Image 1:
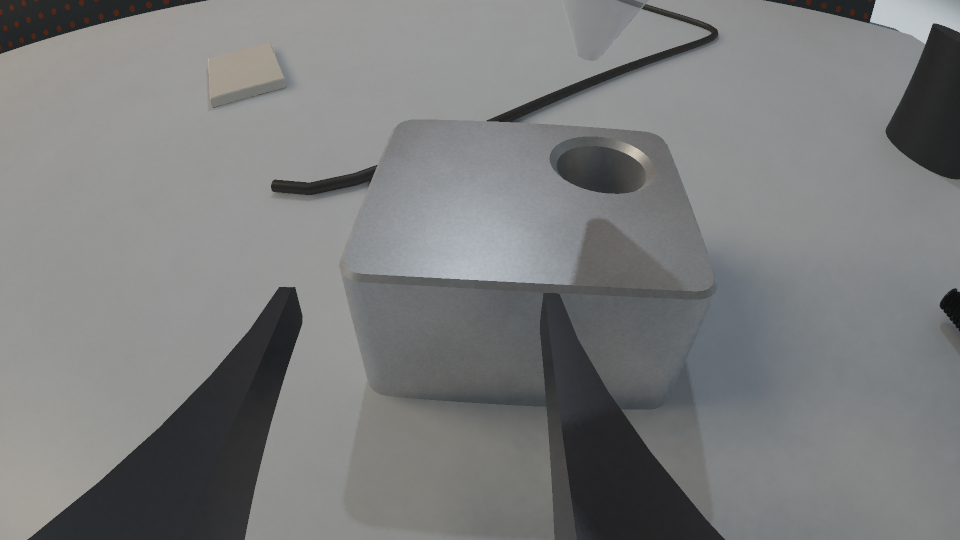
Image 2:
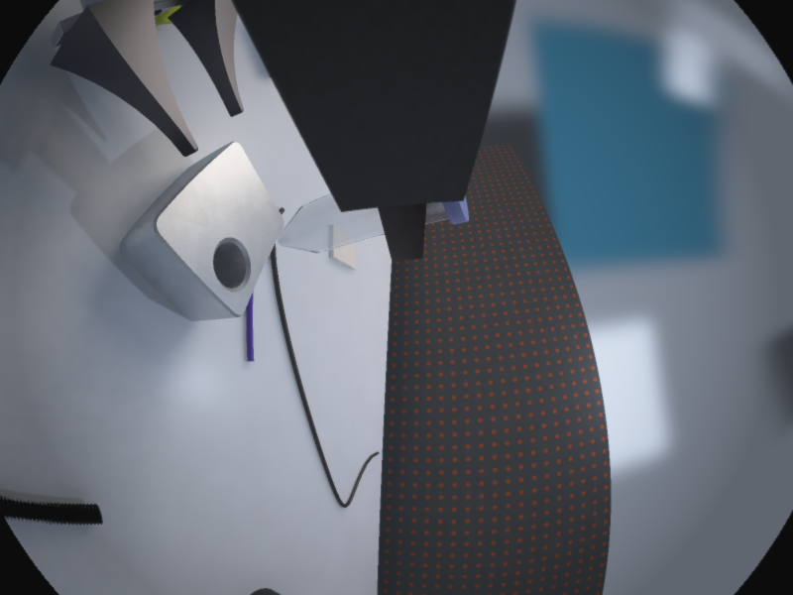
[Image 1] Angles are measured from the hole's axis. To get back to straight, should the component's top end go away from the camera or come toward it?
Away

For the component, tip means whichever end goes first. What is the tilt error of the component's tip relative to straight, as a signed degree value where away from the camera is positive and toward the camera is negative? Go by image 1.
+9°

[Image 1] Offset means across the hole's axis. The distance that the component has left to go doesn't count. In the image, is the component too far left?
Yes

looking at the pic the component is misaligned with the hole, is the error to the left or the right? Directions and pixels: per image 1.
to the left

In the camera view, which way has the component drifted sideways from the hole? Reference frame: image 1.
To the left

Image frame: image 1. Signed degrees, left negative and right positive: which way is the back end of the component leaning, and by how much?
+6°

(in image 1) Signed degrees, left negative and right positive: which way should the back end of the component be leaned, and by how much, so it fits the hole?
-6°

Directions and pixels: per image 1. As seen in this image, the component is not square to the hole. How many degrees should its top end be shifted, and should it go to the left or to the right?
6 degrees, to the left

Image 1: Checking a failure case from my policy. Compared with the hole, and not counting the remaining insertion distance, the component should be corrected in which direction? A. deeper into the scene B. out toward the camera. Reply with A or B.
A
